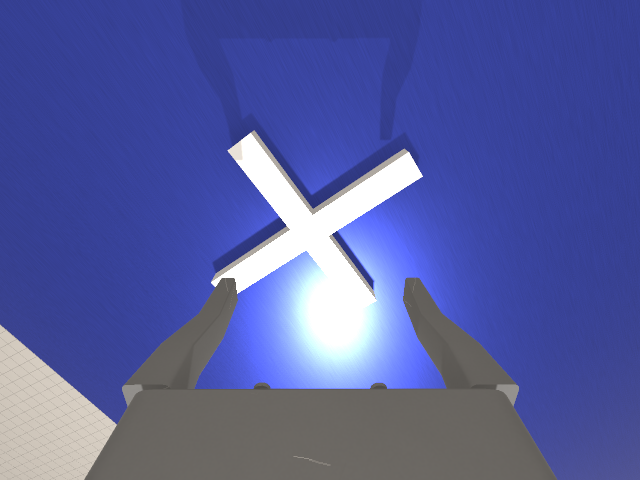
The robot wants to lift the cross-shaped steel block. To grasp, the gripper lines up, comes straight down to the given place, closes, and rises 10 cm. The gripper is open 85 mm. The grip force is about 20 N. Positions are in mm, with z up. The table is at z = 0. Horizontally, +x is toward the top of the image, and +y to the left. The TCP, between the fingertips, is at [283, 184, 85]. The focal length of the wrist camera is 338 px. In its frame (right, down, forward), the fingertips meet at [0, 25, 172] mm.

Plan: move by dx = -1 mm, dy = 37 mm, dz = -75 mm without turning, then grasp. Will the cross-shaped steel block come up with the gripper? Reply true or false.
false
